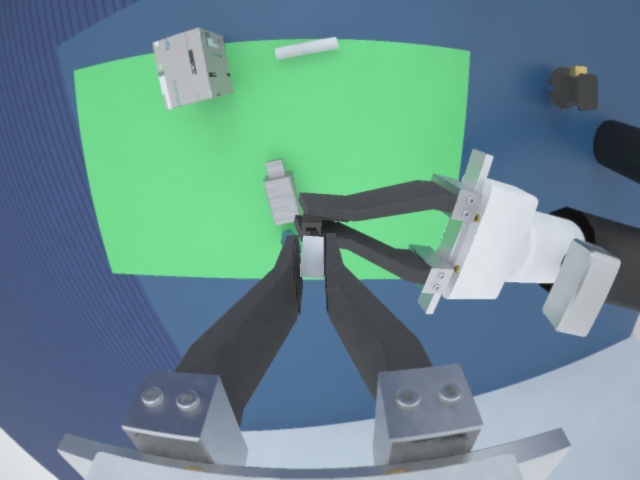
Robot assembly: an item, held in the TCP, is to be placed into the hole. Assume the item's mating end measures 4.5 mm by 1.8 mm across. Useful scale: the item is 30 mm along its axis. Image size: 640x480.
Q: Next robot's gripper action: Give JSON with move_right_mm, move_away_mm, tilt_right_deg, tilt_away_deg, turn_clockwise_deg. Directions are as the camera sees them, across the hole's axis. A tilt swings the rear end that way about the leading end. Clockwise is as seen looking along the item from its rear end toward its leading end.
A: {"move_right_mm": -1.8, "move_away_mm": 0.2, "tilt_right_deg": 0, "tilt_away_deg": -7, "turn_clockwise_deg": -4}
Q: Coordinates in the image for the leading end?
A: [315, 232]
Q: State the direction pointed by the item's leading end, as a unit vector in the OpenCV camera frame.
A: [0.02, -0.54, 0.84]
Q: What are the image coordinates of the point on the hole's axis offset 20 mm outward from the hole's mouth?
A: [309, 250]
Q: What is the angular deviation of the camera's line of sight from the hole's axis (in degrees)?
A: 25°
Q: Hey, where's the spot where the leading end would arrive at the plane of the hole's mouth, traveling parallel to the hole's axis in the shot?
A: [315, 229]
